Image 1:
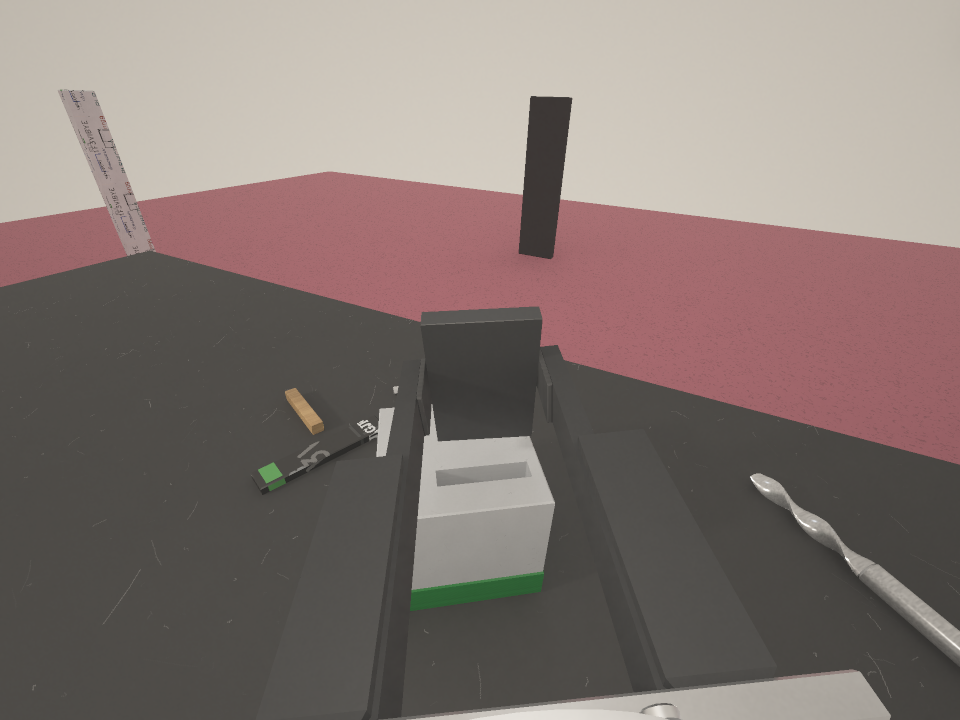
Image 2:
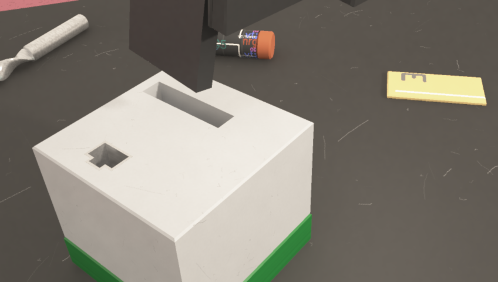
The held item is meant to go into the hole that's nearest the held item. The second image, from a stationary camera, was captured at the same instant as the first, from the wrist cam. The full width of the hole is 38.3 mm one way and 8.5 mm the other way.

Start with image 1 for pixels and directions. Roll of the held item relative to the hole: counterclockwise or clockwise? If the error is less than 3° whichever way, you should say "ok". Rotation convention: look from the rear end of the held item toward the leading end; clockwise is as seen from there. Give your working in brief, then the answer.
Across its leading end, its midline runs from (438, 434) to (530, 429)
Matched to the hole, that would run from (438, 438) to (529, 425)
So it's rolled about 6° clockwise
So: Clockwise

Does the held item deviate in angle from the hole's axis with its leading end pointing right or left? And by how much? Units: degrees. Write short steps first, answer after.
Leading end at (484, 432)
50 mm back along its center line: (481, 332)
If it were straight, that would be at (489, 317)
The difference has a component of 6.6 px left
At about 3.1 px/mm, that's 6.6 / 3.1 = 2.1 mm
Its rear end leans asin(2.1 / 50) = 2° that way, so its leading end points right
So: 2° right

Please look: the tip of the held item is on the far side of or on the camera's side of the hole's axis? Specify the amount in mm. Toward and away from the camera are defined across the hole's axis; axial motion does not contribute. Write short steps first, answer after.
Image 1: leading end at (484, 432), hole at (483, 473)
Image 2: leading end at (168, 68), hole at (186, 103)
Let g be the gap along the axis, d the offset away from image 1's camera, and s the offset to the right in image 1
s ≈ -0.5 mm
In image 1 it looks 15.8 mm out along the axis: 0.69 g + 0.72 d = 15.8
In image 2 it looks 12.6 mm out along the axis: 0.83 g - 0.28 d + 0.49 s = 12.6
Solving: g = 17.3 mm, d = 5.4 mm
So: 5.4 mm to the far side

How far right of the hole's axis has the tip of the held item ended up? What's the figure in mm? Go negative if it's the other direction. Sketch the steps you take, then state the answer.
Leading end at (484, 432), hole at (483, 473)
Gap along the axis ≈ 17.3 mm
Pushed straight in, it lands at (482, 463)
Its miss has a component of 1.1 px left
Scale that way ≈ 2.44 px/mm
Offset = 1.1 / 2.44 = 0.5 mm
So: -0.5

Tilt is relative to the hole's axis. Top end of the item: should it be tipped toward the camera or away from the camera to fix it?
away

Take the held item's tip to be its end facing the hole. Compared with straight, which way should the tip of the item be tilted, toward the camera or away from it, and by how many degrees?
Toward the camera, 11°

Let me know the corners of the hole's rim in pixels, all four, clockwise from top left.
(435, 470), (526, 461), (532, 476), (437, 486)

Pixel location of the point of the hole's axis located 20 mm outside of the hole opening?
(485, 436)

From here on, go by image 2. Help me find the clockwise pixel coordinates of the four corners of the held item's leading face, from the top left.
(128, 49), (144, 45), (211, 88), (196, 93)

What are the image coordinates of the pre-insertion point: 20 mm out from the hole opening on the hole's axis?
(180, 54)

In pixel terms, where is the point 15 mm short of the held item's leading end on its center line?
(171, 26)

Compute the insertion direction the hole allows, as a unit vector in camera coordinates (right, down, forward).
[0.04, 0.78, 0.62]

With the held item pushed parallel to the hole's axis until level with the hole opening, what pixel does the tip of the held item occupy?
(175, 109)

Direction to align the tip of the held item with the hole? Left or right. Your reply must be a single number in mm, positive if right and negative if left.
+4.4

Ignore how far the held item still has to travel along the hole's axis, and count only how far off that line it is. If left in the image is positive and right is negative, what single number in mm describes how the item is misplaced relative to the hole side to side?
+4.4 mm
